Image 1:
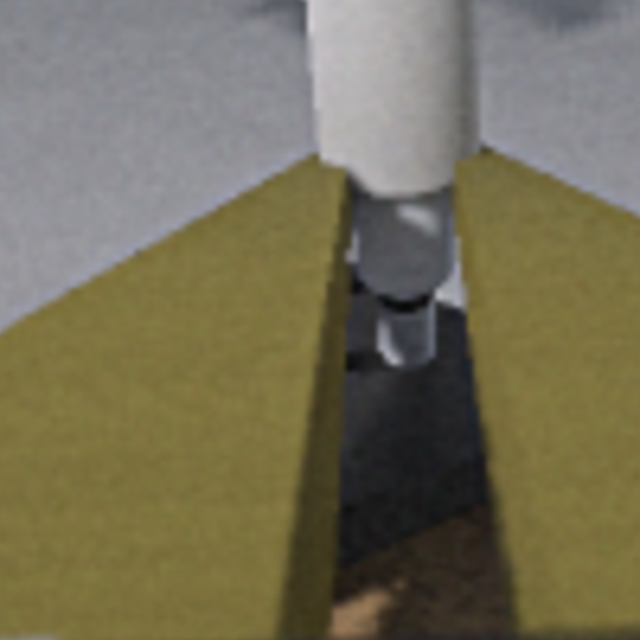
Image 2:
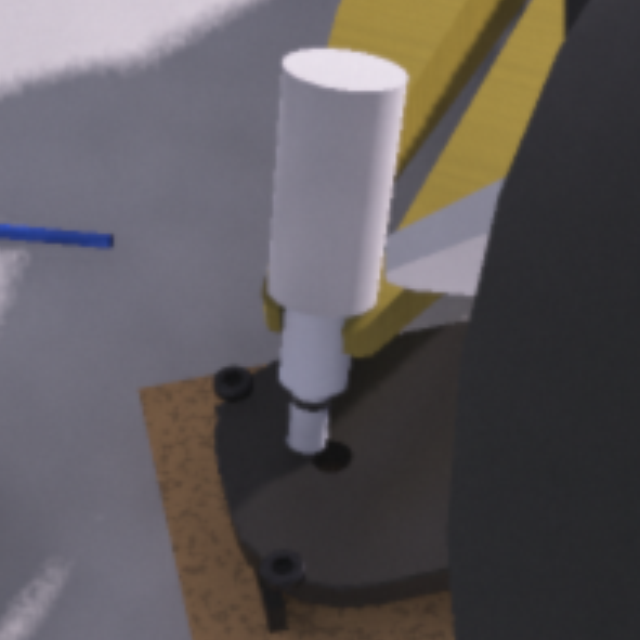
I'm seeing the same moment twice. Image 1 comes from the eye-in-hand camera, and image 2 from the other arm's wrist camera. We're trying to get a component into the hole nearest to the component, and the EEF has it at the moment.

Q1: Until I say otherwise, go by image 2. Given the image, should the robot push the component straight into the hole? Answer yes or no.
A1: No. Tilt the component's top 9° left and 17° towards the camera, pivoting on its leading end. Shift the component 3.7 mm right and 2.1 mm towards the camera. Then slide it straight in.
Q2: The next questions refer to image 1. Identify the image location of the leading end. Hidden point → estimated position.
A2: (409, 349)
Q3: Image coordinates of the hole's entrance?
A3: (369, 360)
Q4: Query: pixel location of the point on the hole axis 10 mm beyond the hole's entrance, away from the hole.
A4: (365, 270)
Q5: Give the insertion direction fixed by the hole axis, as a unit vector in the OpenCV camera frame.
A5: [0.04, 0.99, 0.12]
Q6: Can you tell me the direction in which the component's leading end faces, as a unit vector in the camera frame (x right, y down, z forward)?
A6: [0.04, 0.90, 0.44]
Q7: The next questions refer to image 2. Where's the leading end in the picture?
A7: (306, 443)
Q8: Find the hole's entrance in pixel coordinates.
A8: (331, 456)
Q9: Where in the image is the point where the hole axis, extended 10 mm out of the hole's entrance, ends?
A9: (328, 412)
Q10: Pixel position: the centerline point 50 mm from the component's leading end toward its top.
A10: (338, 131)
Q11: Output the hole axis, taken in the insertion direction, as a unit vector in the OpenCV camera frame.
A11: [0.00, 0.60, 0.80]
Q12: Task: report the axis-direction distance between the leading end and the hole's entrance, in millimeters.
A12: 1.1 mm
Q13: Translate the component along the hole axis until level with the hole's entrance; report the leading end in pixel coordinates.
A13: (306, 448)
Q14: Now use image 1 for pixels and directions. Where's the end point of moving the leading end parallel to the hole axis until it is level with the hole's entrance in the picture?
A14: (409, 359)
